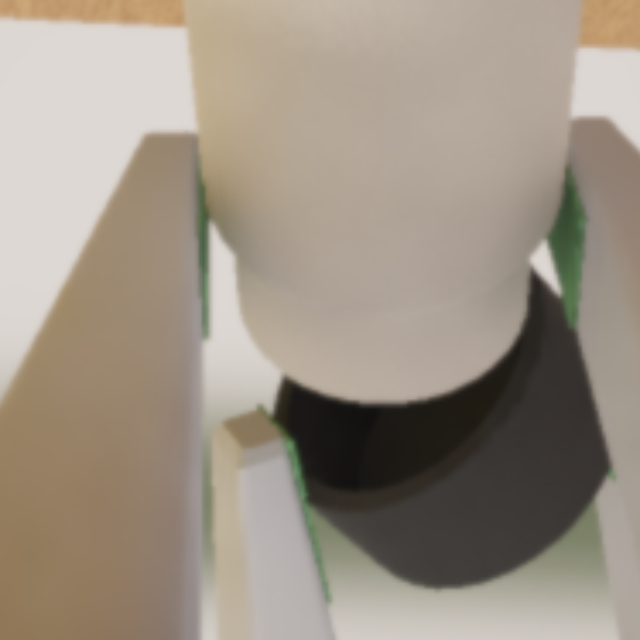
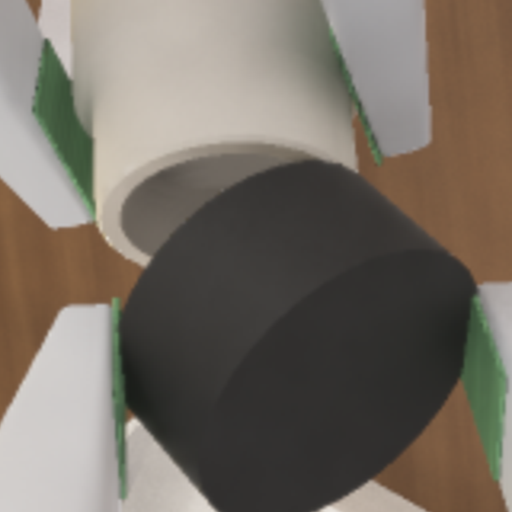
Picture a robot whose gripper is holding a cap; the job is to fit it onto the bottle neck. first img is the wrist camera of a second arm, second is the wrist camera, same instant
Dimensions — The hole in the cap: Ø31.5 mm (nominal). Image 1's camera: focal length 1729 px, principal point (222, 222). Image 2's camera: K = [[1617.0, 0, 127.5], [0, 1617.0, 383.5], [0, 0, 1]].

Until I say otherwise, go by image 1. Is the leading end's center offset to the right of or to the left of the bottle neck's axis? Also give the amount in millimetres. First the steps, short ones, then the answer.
Leading end at (400, 367), bottle neck at (381, 292)
Gap along the axis ≈ 11.9 mm
Pushed straight on, it lands at (401, 295)
Its miss has a component of 20.3 px to the right
Scale that way ≈ 9.51 px/mm
Offset = 20.3 / 9.51 = 2.1 mm
Answer: 2.1 mm right
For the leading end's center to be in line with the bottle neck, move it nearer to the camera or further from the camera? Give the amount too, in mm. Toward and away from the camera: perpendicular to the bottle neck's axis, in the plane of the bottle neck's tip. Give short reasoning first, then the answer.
Image 1: leading end at (400, 367), bottle neck at (381, 292)
Image 2: leading end at (250, 299), bottle neck at (228, 215)
Let g be the gap along the axis, d the offset away from image 1's camera, and s the offset to the right in image 1
s ≈ 2.1 mm
In image 1 it looks 8.2 mm out along the axis: 0.67 g - 0.75 d + 0.01 s = 8.2
In image 2 it looks 9.5 mm out along the axis: 0.85 g + 0.5 d - 0.2 s = 9.5
Solving: g = 11.9 mm, d = -0.3 mm
Answer: 0.3 mm further
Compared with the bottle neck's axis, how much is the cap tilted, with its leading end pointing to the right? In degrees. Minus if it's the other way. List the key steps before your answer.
Leading end at (400, 367)
10 mm back along its center line: (450, 414)
If it were straight, that would be at (400, 422)
The difference has a component of 49.9 px to the right
At about 8.83 px/mm, that's 49.9 / 8.83 = 5.7 mm
Its back end leans asin(5.7 / 10) = 35° that way, so its leading end points to the left
Answer: -35
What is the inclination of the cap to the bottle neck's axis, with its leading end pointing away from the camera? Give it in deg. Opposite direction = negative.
+1
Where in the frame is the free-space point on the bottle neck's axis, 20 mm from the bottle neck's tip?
(381, 409)
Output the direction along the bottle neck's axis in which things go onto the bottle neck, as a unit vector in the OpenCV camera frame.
[-0.07, -0.70, -0.72]
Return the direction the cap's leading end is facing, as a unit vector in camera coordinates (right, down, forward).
[-0.62, -0.59, -0.53]
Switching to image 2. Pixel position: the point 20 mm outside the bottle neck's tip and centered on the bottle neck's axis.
(238, 370)
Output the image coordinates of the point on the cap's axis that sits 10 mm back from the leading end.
(303, 353)
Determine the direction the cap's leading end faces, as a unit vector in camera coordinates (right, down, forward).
[-0.52, -0.61, 0.60]
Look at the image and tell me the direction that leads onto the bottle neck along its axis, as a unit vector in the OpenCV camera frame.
[-0.03, -0.89, 0.45]
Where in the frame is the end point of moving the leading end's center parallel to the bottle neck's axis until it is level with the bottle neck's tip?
(243, 209)
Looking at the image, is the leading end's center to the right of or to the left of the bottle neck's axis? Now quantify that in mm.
1.9 mm right
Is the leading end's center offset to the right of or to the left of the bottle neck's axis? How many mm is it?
1.9 mm right
